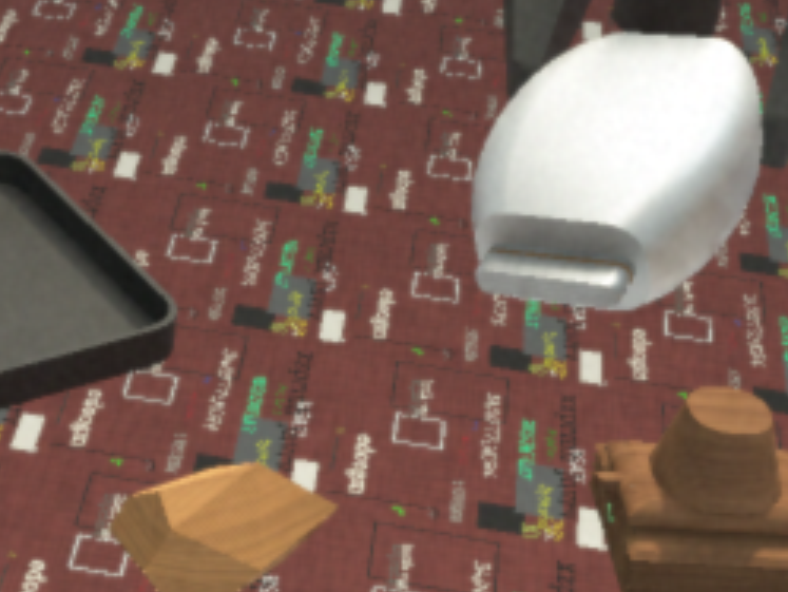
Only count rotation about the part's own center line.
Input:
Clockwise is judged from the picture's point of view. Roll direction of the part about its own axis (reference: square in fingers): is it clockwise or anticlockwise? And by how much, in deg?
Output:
Anticlockwise, 14°

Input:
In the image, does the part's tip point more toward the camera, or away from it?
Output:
Toward

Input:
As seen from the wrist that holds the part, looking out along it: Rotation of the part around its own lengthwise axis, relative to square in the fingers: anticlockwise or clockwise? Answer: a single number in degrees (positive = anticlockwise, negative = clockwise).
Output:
-14

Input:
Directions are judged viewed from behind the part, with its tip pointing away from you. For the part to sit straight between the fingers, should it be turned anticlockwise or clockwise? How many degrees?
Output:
Anticlockwise, 14°
